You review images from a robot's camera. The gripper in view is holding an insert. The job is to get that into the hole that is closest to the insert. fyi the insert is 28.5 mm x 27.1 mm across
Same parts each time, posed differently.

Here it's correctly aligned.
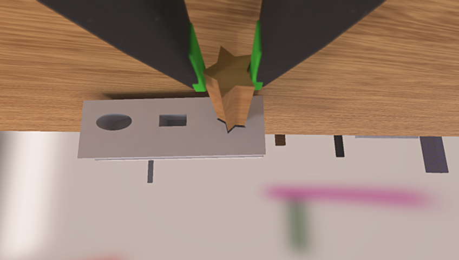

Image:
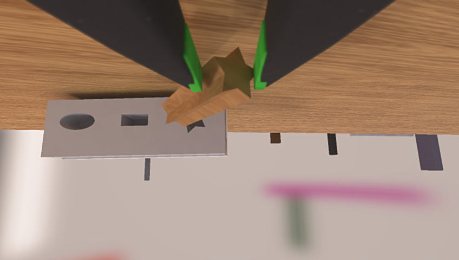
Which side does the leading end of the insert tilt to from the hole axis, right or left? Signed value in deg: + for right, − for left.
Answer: -33.8
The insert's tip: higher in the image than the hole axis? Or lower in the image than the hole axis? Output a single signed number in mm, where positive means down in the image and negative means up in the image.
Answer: 0.1
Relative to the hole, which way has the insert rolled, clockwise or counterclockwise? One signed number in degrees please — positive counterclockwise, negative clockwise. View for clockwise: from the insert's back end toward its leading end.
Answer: -21.1
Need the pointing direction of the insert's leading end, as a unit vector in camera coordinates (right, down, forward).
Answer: [-0.54, 0.13, 0.83]
